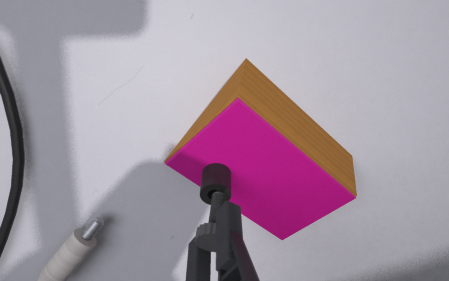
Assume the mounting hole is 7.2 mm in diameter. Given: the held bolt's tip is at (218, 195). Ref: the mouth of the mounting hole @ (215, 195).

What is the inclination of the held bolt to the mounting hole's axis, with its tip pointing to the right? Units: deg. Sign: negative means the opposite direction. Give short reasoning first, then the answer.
Tip at (218, 195)
20 mm back along its center line: (213, 236)
If it were straight, that would be at (217, 233)
The difference has a component of 3.2 px to the left
At about 2.53 px/mm, that's 3.2 / 2.53 = 1.3 mm
Its back end leans asin(1.3 / 20) = 4° that way, so its tip points to the right
Answer: 4
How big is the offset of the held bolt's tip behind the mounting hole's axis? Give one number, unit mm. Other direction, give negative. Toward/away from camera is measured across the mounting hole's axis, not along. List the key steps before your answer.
Tip at (218, 195), mounting hole at (215, 195)
Gap along the axis ≈ 2.7 mm
Pushed straight in, it lands at (219, 191)
Its miss has a component of 4.2 px toward the viewer
Scale that way ≈ 1.56 px/mm
Offset = 4.2 / 1.56 = 2.7 mm
Answer: -2.7
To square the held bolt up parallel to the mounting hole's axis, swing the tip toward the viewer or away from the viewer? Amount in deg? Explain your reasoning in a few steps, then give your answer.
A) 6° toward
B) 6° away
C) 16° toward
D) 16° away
If it were straight, the held bolt would be seen about 47° from end-on
It's seen about 53° from end-on
Its back end leans 53 - 47 = 6° away from the viewer, so its tip points toward the viewer
Answer: B
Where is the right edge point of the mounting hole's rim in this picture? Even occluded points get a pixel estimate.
(223, 195)
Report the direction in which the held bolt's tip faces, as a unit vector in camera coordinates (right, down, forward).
[0.09, -0.69, 0.72]
